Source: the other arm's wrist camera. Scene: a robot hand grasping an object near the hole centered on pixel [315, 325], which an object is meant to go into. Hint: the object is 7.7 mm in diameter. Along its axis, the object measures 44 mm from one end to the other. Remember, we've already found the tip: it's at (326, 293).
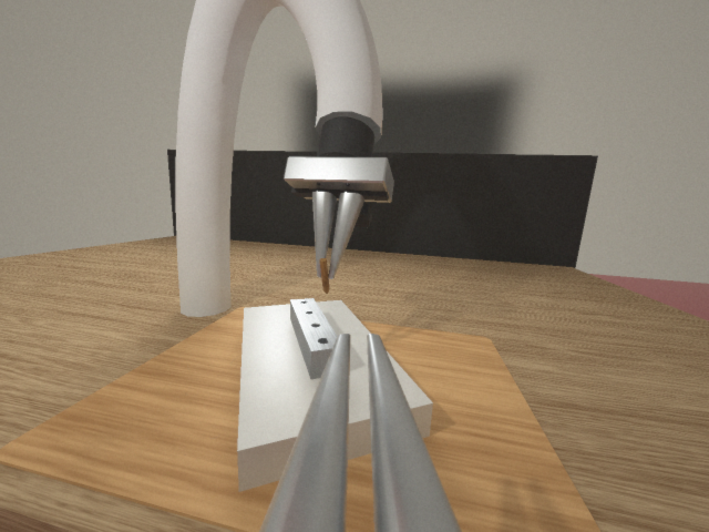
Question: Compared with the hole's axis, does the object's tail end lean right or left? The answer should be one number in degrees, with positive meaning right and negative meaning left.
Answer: -7
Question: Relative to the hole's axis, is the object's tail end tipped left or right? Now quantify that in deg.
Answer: 7° left
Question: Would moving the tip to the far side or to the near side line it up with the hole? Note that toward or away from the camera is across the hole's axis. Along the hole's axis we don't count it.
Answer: Near side
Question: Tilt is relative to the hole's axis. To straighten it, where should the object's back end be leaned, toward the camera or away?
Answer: It should be leaned away from the camera.
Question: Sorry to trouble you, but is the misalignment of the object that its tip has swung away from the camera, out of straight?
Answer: Yes
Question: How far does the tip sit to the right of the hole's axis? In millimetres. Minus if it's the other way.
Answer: 11.3
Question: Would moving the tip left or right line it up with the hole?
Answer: Left
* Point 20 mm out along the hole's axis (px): (316, 307)
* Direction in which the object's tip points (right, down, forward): [0.04, 0.88, 0.48]
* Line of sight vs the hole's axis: 65°
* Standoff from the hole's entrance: 29.2 mm
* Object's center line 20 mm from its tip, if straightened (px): (327, 276)
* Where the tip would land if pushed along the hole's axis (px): (326, 317)
